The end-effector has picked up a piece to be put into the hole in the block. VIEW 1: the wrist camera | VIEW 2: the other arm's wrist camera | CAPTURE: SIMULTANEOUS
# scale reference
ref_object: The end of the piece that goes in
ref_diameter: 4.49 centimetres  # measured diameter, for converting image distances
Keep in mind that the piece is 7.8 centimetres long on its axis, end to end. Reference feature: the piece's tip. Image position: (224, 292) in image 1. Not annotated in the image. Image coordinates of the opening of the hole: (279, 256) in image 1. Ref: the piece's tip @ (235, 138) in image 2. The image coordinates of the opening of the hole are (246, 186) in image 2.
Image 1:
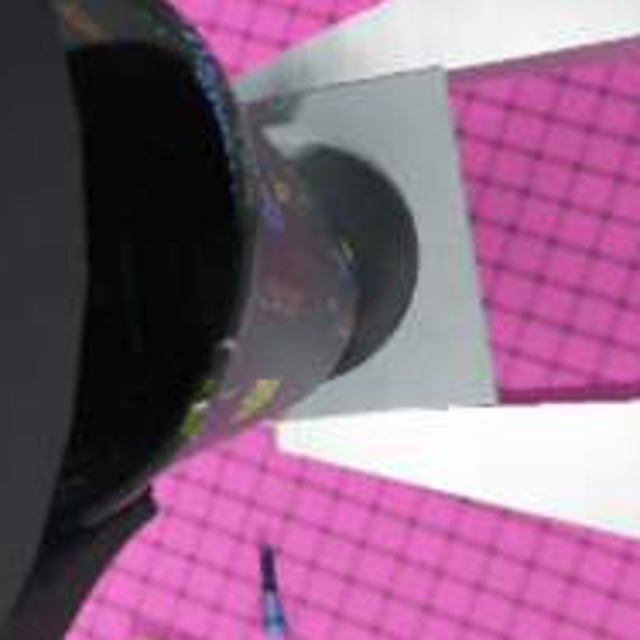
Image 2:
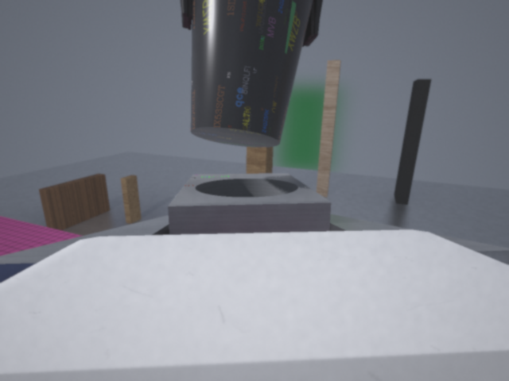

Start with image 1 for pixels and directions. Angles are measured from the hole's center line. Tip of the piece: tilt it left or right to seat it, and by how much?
Left by 12°

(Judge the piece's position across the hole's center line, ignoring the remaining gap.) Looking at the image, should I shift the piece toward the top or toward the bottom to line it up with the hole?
Shift it toward the top of the image.

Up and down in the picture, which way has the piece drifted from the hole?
Down

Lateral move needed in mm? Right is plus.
7.1 mm

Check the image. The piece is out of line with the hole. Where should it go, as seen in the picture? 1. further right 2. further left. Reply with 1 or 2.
1

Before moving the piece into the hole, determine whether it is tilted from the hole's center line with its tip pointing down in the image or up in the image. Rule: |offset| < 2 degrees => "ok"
Down

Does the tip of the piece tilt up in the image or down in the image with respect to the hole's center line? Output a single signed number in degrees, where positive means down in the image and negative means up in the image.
6
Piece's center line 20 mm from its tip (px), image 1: (178, 283)
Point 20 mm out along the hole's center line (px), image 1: (268, 256)
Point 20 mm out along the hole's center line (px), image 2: (246, 145)
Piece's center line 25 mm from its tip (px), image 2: (241, 89)
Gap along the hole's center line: 23.1 mm
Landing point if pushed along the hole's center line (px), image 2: (236, 183)
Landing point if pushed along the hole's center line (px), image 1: (241, 288)
